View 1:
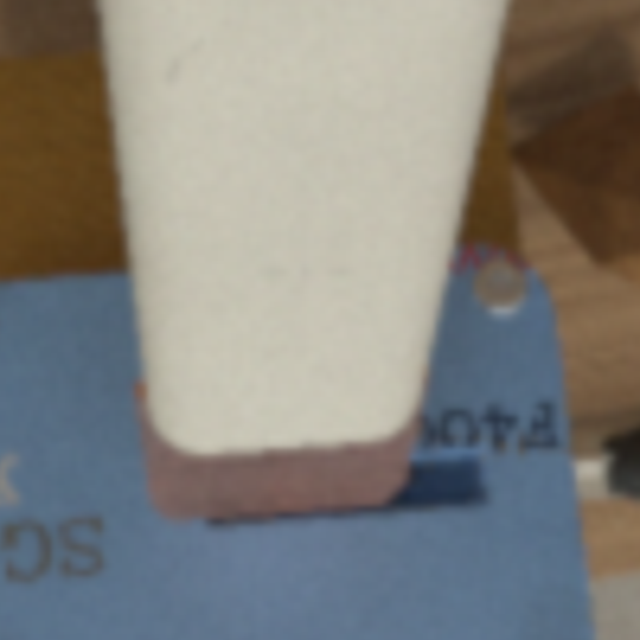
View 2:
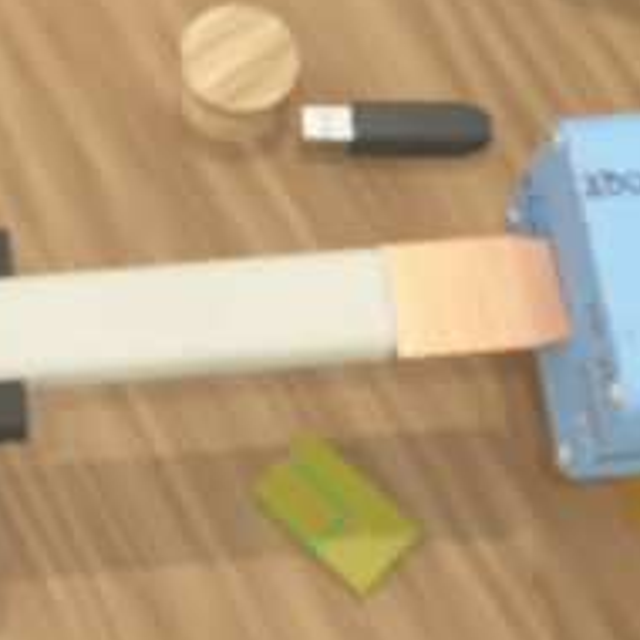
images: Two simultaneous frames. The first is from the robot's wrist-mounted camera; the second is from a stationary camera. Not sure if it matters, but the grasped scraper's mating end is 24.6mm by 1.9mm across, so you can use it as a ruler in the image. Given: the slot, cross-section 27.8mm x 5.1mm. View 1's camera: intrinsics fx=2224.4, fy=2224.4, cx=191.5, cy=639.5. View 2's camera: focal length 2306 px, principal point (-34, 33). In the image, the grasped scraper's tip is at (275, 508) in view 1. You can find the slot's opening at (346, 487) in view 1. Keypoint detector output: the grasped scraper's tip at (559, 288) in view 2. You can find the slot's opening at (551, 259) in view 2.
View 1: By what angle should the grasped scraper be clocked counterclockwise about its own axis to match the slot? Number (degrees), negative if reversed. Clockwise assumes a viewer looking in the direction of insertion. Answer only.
0
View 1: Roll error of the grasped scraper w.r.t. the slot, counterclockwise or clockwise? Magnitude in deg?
0 deg
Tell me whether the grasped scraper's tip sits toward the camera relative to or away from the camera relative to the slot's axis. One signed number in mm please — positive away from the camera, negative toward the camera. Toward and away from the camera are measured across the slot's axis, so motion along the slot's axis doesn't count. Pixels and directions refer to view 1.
-3
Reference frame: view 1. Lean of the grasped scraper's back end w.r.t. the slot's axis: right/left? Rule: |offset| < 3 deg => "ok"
ok
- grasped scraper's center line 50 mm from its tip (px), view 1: (284, 318)
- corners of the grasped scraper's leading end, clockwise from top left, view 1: (169, 512), (380, 496), (381, 505), (170, 521)
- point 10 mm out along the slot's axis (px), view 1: (350, 455)
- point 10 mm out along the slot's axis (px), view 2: (504, 263)
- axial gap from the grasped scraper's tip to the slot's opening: 0 mm
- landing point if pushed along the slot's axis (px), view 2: (560, 288)
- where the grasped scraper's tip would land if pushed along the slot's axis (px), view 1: (275, 509)
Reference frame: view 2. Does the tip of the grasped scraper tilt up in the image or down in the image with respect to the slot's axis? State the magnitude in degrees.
0 deg
